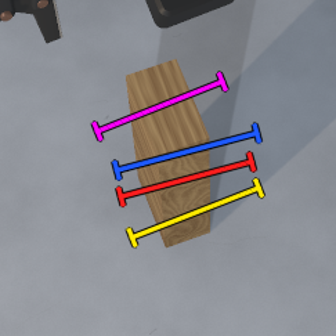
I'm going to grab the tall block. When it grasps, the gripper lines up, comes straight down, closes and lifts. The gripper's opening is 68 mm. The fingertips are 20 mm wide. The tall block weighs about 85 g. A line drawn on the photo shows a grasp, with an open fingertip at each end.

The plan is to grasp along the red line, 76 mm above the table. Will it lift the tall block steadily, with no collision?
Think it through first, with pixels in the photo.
Open fingertips: (120, 196) and (251, 161)
Way in: clear.
The fingers overlap it by 43 mm from their tips.
Width at the pads: 26 mm
Once gripped, the pads press on it head-on.
Weight: about 85 g
Center of mass: (170, 159), 19 mm horizontally from the middle of where it's gripped
The pads can hold that.
Answer: Yes.
